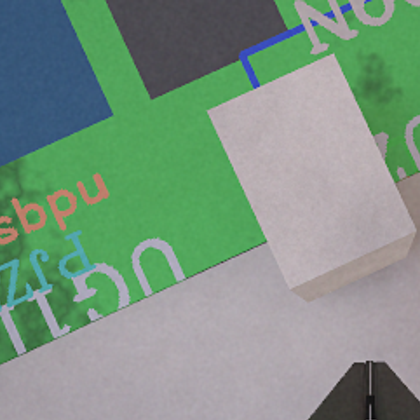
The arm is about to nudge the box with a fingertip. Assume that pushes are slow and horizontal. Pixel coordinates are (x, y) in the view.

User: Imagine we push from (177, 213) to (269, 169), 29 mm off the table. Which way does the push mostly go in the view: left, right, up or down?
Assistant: right

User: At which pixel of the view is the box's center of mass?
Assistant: (319, 193)

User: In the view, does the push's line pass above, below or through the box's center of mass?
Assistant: Above it

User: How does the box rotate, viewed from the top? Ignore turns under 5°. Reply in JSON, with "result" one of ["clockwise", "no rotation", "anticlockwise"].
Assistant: {"result": "clockwise"}
